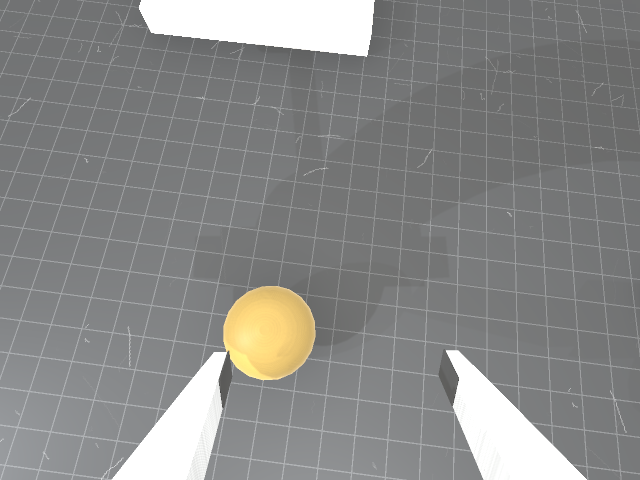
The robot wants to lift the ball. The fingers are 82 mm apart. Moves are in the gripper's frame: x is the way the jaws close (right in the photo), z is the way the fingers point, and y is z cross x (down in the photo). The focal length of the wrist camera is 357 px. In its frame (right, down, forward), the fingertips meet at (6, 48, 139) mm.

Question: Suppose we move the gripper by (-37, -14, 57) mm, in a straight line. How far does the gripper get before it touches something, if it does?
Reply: All the way

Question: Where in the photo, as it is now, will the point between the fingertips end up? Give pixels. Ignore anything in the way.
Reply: (258, 263)
